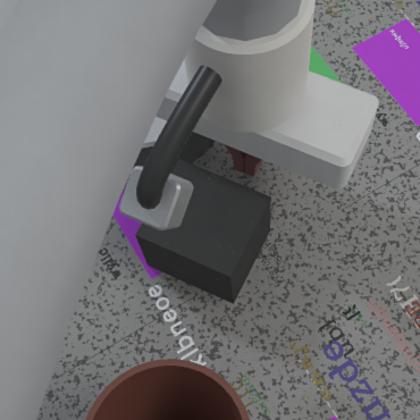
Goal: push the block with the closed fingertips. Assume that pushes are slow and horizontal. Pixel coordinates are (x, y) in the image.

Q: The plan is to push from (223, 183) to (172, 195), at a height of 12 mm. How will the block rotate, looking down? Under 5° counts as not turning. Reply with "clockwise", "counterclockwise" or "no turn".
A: counterclockwise

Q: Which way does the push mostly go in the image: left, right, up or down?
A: left
